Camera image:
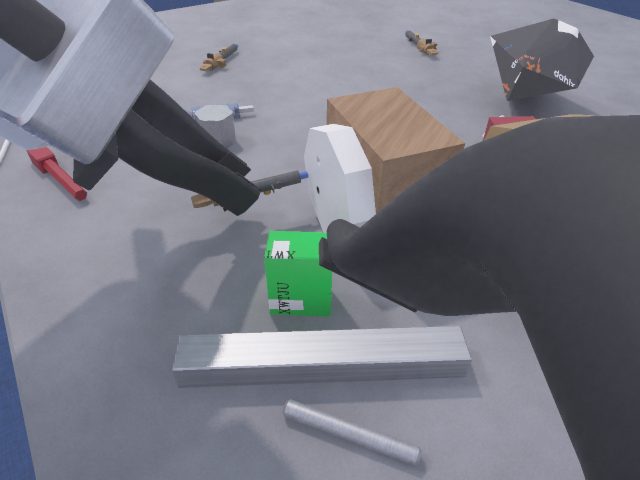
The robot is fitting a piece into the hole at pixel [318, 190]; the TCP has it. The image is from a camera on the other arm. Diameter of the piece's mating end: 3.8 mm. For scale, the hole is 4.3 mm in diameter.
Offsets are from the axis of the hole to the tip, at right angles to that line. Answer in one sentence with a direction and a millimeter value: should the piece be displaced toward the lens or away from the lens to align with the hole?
It should be displaced 9.9 mm toward the lens.

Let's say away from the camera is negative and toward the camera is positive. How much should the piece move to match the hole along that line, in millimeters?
+9.9 mm

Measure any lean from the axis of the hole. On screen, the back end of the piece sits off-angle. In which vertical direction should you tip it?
Up

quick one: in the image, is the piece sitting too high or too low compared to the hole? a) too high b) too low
a
